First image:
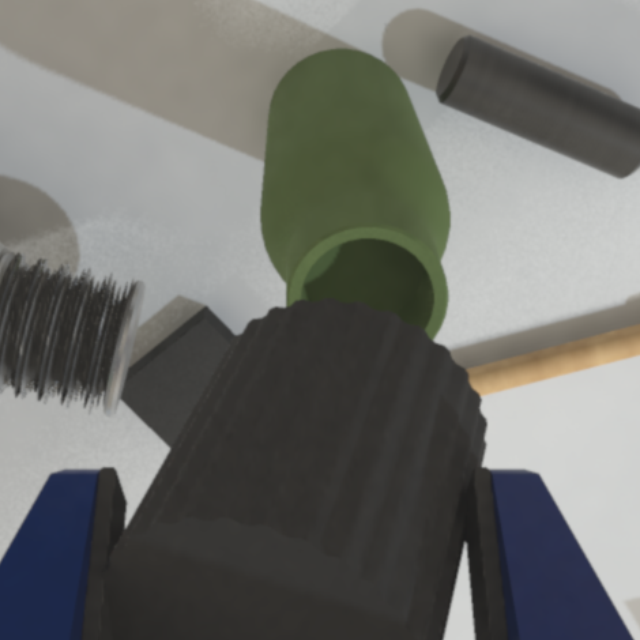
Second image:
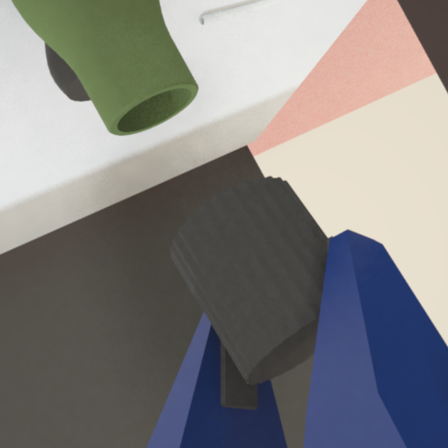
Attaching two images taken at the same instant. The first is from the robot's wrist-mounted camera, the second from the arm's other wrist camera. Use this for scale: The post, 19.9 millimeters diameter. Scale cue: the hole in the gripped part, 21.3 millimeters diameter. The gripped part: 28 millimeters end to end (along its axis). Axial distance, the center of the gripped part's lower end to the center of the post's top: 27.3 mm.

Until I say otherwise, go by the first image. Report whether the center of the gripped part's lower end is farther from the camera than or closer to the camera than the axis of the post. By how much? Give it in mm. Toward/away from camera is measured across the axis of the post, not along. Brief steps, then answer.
The first image: leading end at [349, 412], post at [367, 300]
The second image: leading end at [232, 223], post at [155, 110]
Let g be the gap along the axis, d the offset away from the first image's camera, and s the offset to the right in the first image
s ≈ -3.4 mm
In the first image it looks 10.6 mm out along the axis: 0.42 g + 0.91 d + 0.03 s = 10.6
In the second image it looks 25.4 mm out along the axis: 0.95 g - 0.18 d + 0.24 s = 25.4
Solving: g = 27.4 mm, d = -0.9 mm
Answer: Closer, 0.9 mm
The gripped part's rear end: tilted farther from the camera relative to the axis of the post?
Yes
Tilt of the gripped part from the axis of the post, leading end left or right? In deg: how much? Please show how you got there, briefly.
Leading end at [349, 412]
20 mm back along its center line: [289, 567]
If it were straight, that would be at [360, 537]
The difference has a component of 75.6 px left
At about 12.07 px/mm, that's 75.6 / 12.07 = 6.3 mm
Its rear end leans asin(6.3 / 20) = 18° that way, so its leading end points right
Answer: Right, 18 degrees
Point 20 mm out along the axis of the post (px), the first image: [379, 379]
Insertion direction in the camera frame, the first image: [0.00, -0.30, 0.95]
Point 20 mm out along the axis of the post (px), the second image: [203, 198]
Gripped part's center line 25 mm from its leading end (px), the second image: [301, 327]
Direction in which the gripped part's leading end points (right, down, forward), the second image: [-0.54, -0.78, 0.32]
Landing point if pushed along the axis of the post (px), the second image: [165, 101]
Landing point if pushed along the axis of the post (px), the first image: [339, 298]
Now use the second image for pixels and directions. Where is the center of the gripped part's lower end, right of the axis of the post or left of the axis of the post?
Right
